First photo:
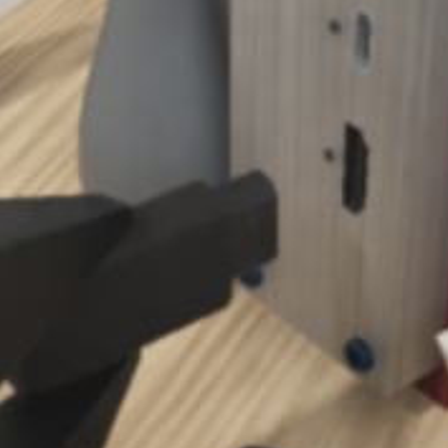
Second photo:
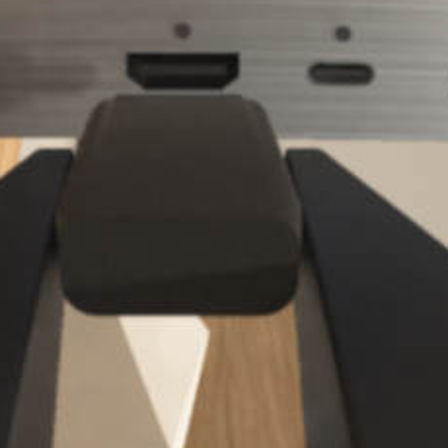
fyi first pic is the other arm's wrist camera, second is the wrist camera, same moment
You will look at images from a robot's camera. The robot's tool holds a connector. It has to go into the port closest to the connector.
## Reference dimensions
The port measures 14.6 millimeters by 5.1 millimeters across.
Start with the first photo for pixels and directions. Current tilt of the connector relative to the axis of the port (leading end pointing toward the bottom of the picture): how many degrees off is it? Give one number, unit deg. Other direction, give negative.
+1
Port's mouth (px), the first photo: (355, 171)
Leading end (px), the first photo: (269, 219)
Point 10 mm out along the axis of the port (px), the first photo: (301, 197)
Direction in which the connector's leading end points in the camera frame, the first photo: [0.74, -0.36, 0.57]
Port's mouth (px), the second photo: (182, 71)
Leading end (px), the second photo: (178, 113)
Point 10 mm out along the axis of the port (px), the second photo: (183, 92)
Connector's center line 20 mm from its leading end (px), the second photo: (179, 171)
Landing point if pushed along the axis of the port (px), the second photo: (178, 76)
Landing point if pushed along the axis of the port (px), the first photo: (358, 176)
